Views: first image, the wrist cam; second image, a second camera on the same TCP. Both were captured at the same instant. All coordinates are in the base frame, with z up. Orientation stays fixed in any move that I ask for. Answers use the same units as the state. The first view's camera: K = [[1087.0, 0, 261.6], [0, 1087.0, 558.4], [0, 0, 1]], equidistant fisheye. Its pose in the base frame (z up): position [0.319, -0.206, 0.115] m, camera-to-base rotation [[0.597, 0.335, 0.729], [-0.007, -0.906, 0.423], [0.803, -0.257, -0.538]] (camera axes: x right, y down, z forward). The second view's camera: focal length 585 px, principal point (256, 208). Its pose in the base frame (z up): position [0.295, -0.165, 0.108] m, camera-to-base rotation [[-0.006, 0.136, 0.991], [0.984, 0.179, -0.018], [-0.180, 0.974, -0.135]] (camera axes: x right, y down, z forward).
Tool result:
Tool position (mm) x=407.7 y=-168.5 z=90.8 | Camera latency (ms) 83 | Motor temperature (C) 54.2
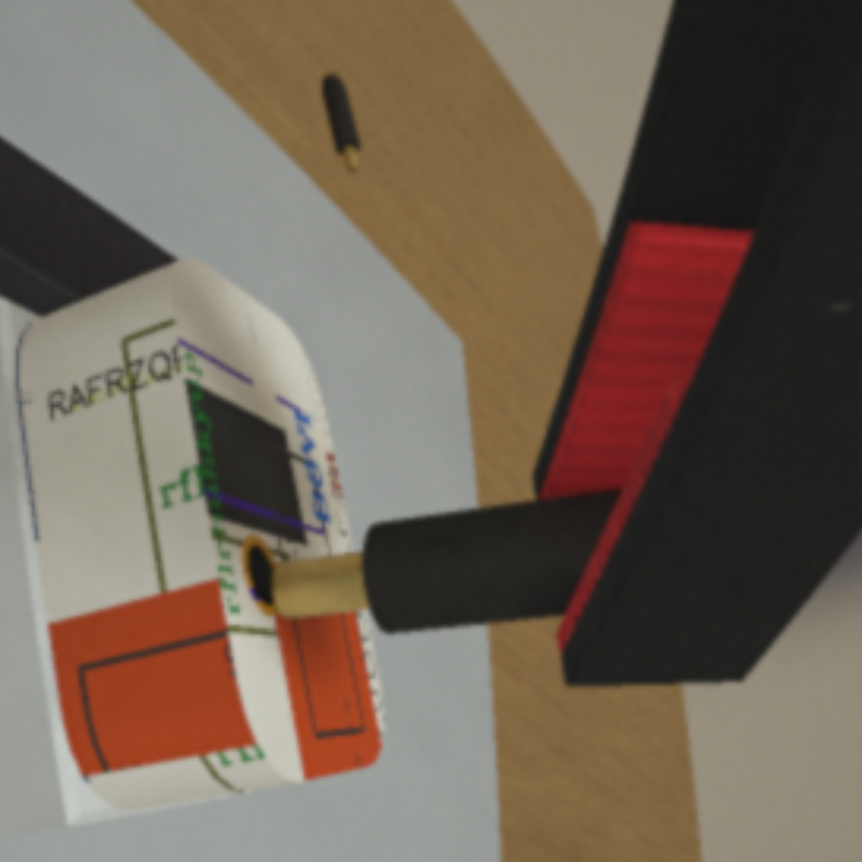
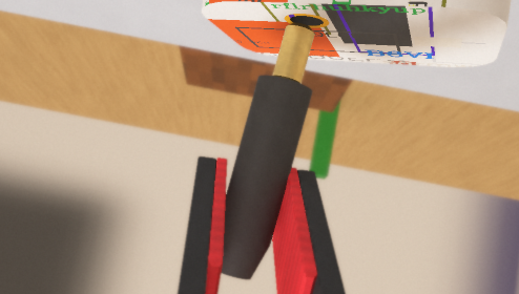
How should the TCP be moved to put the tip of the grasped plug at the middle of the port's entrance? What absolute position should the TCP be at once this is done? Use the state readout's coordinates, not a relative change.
x=405.1 y=-167.7 z=90.8
